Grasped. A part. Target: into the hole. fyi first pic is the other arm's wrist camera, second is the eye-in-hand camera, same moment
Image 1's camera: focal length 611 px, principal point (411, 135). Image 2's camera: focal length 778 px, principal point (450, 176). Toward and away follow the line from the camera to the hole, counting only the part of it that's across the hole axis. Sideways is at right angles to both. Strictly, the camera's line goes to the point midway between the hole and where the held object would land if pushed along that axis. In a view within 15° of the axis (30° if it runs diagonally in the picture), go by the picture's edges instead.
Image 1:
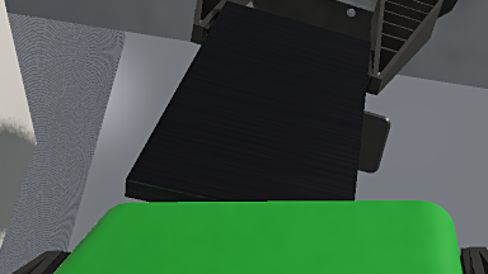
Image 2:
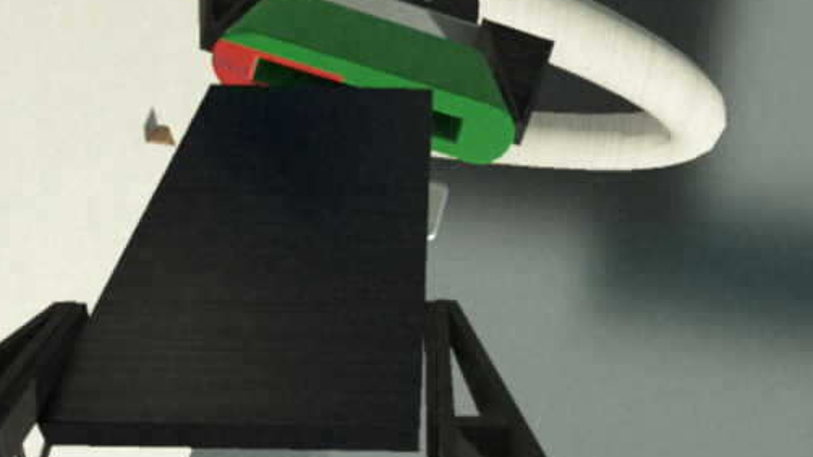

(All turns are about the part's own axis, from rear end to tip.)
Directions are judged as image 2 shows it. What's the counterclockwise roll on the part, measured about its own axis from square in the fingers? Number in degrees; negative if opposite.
0
